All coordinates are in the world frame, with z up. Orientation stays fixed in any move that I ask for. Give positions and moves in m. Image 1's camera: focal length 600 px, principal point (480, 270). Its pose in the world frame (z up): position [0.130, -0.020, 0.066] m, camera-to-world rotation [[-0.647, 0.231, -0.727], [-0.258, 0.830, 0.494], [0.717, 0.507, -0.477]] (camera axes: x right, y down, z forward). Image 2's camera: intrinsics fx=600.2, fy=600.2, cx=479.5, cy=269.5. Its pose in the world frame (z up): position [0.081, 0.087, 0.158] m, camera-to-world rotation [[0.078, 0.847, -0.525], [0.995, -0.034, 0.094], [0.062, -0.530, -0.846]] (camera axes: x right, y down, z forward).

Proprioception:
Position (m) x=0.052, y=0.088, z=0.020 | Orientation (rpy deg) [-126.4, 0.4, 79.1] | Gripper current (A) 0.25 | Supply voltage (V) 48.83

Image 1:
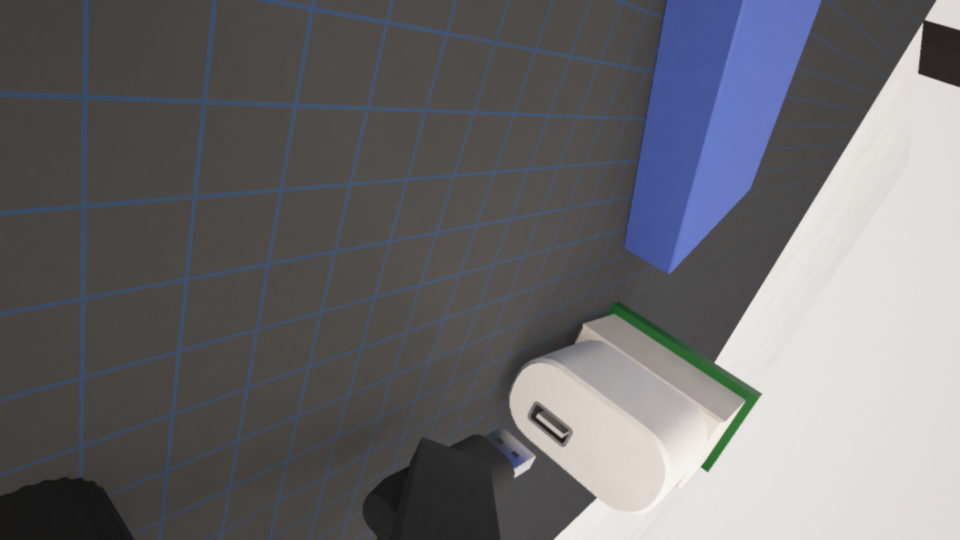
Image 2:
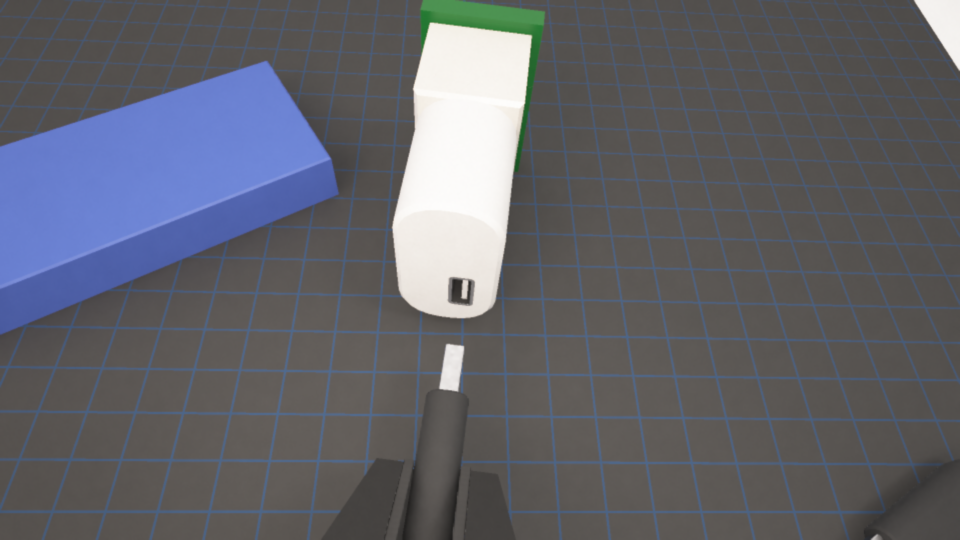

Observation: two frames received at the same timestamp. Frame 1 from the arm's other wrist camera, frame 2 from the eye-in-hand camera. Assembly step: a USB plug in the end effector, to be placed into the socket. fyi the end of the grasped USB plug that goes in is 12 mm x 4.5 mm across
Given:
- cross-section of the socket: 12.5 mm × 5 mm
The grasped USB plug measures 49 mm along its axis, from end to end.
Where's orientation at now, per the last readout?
[-126.4, 0.4, 79.1]
